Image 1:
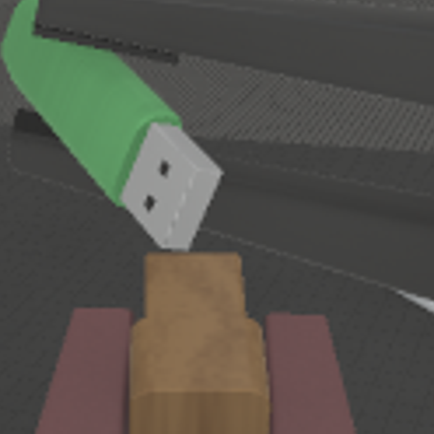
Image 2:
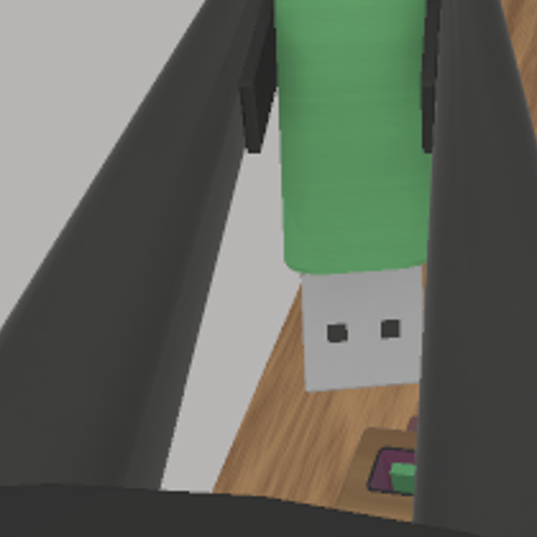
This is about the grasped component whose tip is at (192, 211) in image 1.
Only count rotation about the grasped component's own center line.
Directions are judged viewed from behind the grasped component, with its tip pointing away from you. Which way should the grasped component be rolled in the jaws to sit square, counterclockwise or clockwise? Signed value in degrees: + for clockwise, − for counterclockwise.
9
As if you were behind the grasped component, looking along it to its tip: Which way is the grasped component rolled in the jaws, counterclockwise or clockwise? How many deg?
Counterclockwise, 9 deg
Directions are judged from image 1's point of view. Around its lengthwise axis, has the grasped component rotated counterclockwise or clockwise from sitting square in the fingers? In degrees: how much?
Clockwise, 9 deg
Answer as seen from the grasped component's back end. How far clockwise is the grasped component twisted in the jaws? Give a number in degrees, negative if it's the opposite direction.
-9
